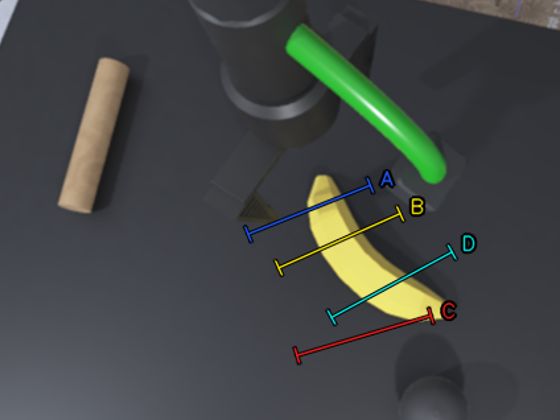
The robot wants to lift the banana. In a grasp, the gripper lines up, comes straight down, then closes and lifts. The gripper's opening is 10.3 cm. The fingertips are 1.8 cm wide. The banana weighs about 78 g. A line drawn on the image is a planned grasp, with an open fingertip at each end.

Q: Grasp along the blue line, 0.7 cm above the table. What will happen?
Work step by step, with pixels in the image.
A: Open fingertips: (248, 234) and (370, 185)
Way in: clear.
The fingers overlap it by 1.9 cm from their tips.
Width at the pads: 2.7 cm
Once gripped, the pads press on it about 10° from head-on.
Weight: about 78 g
Center of mass: (363, 257), 5.5 cm horizontally from the middle of where it's gripped
The pads can hold that.
Answer: It's held firmly, and lifts cleanly.
